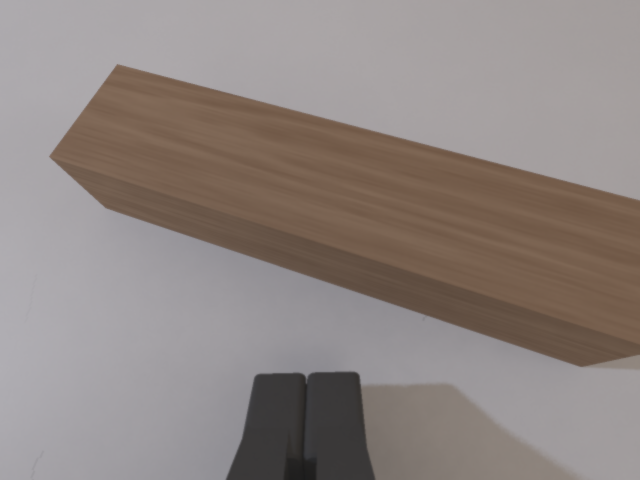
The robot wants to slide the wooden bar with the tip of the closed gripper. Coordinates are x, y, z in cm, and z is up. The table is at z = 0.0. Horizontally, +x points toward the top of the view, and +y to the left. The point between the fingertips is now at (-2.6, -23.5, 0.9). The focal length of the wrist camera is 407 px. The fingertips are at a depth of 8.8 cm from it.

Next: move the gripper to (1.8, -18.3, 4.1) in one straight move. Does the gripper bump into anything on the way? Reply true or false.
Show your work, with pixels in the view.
Path of the gripper's tip: (309, 403) to (27, 151)
Height above the table: 0.9 cm to 4.1 cm
Nothing is in the way.
Answer: false

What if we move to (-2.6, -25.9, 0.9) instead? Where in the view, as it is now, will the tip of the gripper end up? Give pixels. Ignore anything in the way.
(420, 403)

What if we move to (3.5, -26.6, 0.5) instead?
(418, 173)
